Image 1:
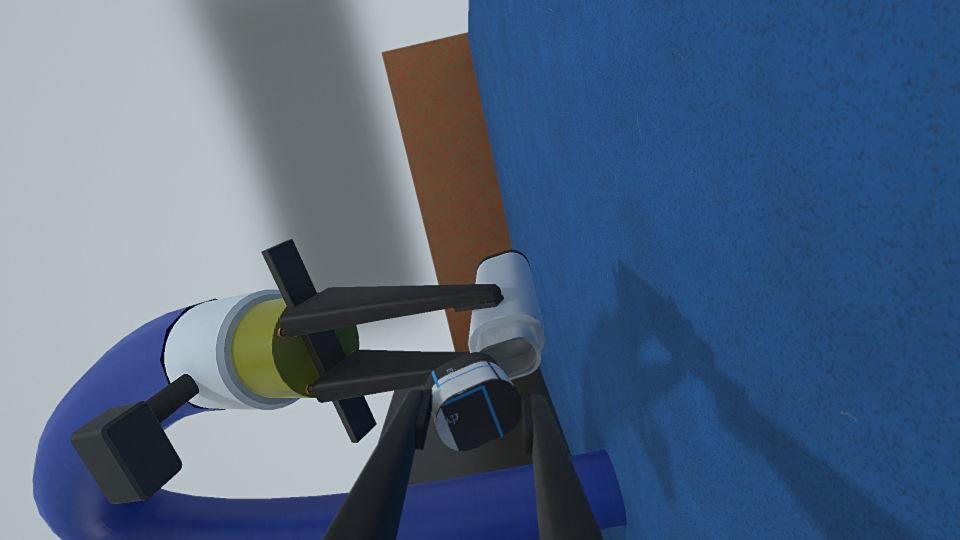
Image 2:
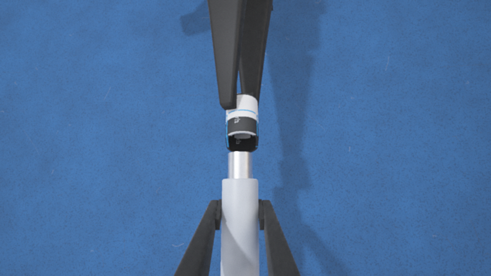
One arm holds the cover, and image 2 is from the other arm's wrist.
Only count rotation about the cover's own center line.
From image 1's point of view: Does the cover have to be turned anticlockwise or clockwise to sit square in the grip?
Clockwise
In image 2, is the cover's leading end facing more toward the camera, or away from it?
Toward
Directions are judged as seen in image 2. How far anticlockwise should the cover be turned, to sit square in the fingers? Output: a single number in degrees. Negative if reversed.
+22
